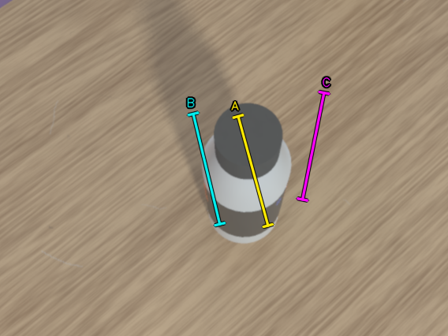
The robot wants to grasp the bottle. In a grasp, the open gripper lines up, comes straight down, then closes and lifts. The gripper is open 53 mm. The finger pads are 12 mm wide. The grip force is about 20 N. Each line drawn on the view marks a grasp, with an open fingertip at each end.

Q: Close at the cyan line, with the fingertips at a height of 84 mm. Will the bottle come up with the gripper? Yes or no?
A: No
